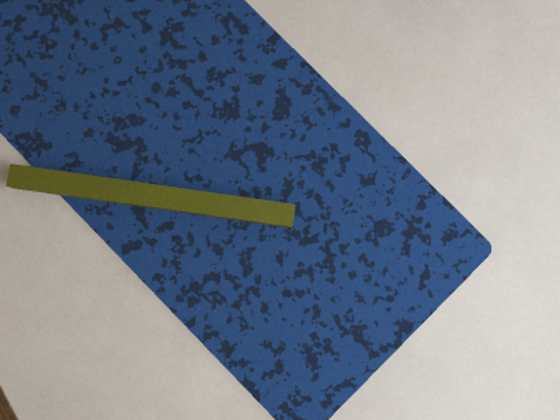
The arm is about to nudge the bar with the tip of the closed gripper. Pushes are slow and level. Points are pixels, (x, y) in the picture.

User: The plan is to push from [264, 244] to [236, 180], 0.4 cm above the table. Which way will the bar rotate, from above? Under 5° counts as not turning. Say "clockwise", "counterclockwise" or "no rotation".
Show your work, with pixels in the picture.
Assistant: In the picture, it goes mostly up.
The center of mass is at [151, 196].
The push's line passes right of the center of mass.
Pushing up, right of the center of mass, turns it counterclockwise.
Answer: counterclockwise
